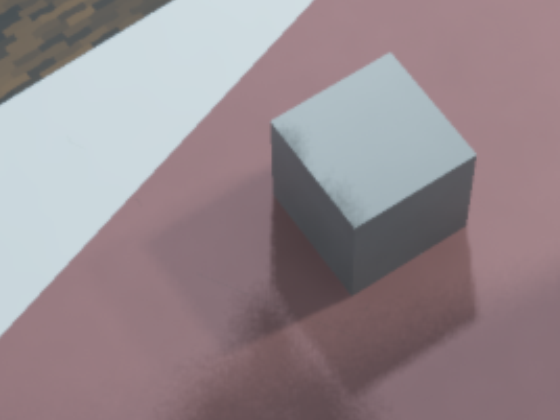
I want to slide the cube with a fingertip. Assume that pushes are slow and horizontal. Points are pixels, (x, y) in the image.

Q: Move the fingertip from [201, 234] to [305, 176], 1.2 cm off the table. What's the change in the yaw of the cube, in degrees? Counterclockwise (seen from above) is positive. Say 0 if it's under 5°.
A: -36
